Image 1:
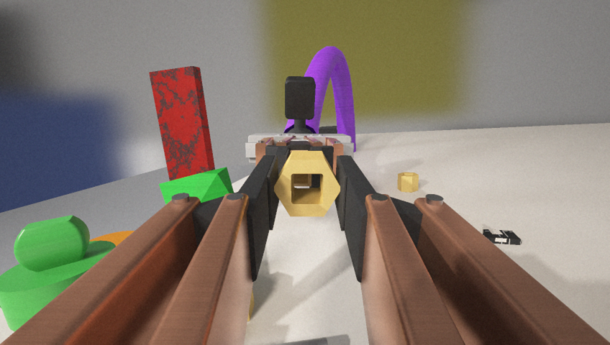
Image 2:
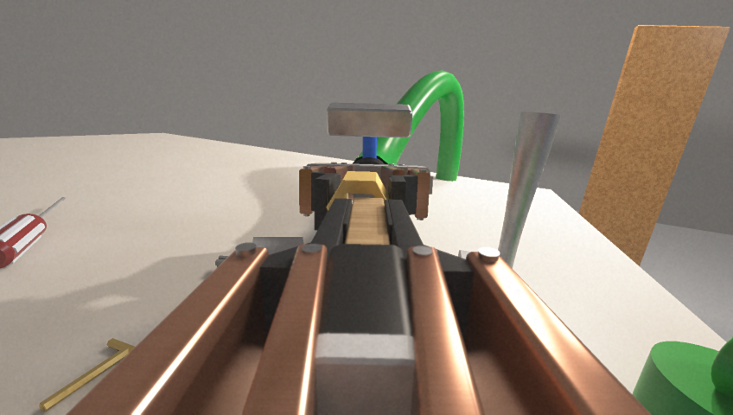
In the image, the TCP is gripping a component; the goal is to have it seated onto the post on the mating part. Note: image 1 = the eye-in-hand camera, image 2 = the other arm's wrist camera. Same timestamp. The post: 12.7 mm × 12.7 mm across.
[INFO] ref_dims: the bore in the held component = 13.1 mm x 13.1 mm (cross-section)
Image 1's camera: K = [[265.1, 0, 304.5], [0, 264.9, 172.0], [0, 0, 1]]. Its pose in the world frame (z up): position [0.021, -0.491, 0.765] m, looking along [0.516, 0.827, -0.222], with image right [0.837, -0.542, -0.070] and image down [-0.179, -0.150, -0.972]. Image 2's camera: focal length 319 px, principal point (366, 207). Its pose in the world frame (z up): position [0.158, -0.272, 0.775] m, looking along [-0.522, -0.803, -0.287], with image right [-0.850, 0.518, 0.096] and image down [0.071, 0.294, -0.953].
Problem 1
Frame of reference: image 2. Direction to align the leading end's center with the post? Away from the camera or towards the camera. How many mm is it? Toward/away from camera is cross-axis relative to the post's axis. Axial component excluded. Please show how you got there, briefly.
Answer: Image 2: leading end at (358, 208), post at (367, 210)
Image 1: leading end at (307, 175), post at (299, 175)
Let g be the gap along the axis, d the offset away from image 2's camera, and s the offset to the right in image 2
s ≈ -3.9 mm
In image 2 it looks 0.9 mm out along the axis: 0.32 g - 0.95 d - 0.04 s = 0.9
In image 1 it looks -0.1 mm out along the axis: 0.21 g + 0.98 d + 0.07 s = -0.1
Solving: g = 1.7 mm, d = -0.2 mm
So: away, 0.2 mm
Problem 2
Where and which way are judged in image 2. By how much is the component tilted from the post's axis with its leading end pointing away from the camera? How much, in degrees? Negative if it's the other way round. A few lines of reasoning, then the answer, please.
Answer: Leading end at (358, 208)
20 mm back along its center line: (361, 197)
If it were straight, that would be at (360, 195)
The difference has a component of 1.5 px away from the camera
At about 1.96 px/mm, that's 1.5 / 1.96 = 0.8 mm
Its rear end leans asin(0.8 / 20) = 2° that way, so its leading end points towards the camera
So: -2
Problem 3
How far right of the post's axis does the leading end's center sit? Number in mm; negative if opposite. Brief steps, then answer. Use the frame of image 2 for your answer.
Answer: Leading end at (358, 208), post at (367, 210)
Gap along the axis ≈ 1.6 mm
Pushed straight on, it lands at (358, 209)
Its miss has a component of 9.3 px left
Scale that way ≈ 2.35 px/mm
Offset = 9.3 / 2.35 = 4.0 mm
So: -4.0
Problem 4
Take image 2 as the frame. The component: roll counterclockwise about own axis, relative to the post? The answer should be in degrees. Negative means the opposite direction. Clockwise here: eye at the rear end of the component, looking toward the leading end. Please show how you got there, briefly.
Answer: Across its leading end, its midline runs from (328, 207) to (389, 209)
Matched to the post, that would run from (328, 207) to (389, 209)
So it's rolled about 0°
So: 0
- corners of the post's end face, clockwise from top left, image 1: (288, 164), (309, 164), (309, 185), (288, 185)
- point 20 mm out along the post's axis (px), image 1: (298, 184)
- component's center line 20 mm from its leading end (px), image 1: (307, 186)
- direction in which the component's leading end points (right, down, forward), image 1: [0.01, -0.24, 0.97]
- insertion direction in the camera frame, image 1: [-0.02, -0.20, 0.98]
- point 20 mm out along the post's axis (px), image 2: (368, 197)
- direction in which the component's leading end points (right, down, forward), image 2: [-0.03, 0.27, -0.96]
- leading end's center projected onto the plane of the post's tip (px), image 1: (306, 174)
